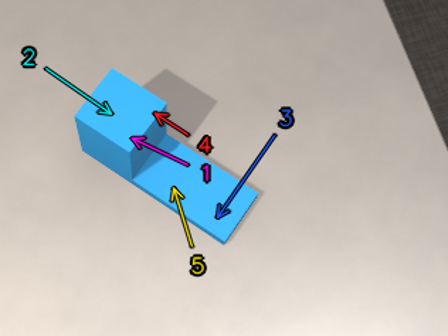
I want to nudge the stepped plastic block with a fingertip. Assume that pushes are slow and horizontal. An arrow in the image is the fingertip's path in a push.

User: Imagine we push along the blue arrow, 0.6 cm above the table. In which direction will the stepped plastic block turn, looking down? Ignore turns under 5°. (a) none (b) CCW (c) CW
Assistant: c
